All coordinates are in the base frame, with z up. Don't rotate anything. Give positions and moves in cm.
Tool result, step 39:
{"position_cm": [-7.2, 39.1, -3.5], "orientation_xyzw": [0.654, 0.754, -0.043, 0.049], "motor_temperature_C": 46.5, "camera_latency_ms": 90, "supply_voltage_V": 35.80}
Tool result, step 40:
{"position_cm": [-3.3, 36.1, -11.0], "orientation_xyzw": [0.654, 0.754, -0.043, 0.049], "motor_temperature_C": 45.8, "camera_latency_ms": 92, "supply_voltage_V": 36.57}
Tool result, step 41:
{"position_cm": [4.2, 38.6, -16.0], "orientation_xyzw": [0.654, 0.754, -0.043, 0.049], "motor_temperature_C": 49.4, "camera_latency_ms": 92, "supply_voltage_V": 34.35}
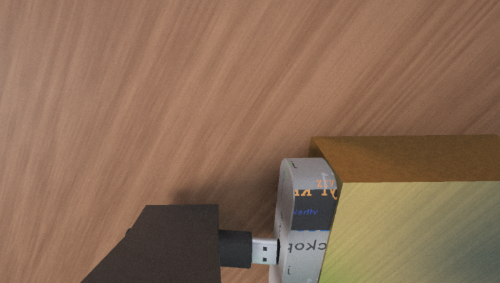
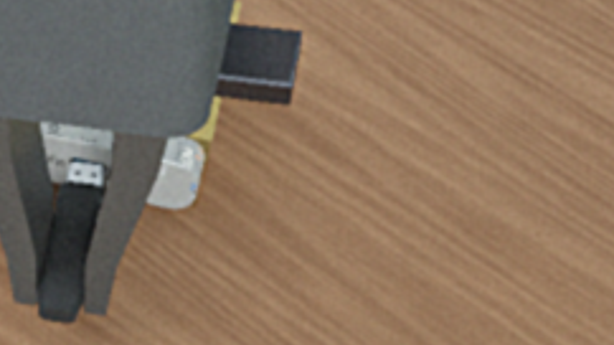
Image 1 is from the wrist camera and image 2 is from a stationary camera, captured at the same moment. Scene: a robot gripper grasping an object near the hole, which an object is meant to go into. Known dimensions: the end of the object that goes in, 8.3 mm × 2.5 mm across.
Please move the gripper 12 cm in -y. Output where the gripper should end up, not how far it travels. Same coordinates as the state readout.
[4.2, 26.6, -16.0]
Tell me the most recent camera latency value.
92 ms
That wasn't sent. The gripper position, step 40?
[-3.3, 36.1, -11.0]
